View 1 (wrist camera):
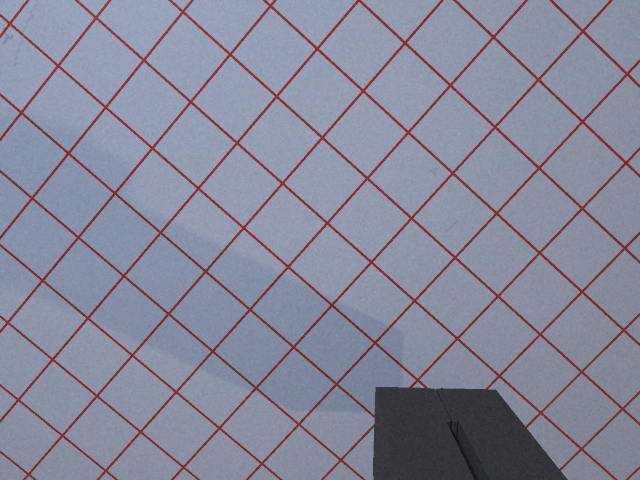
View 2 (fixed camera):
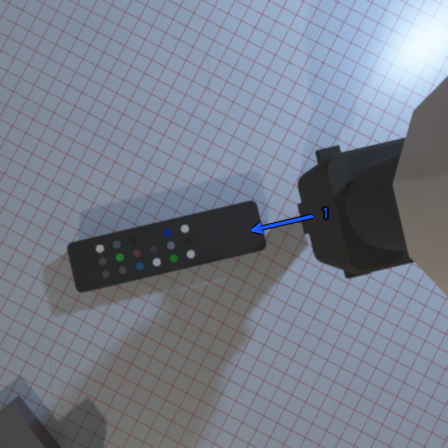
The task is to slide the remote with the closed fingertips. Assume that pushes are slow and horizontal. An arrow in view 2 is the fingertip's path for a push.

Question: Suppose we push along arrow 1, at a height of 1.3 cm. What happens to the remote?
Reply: It slides along with almost no turn.
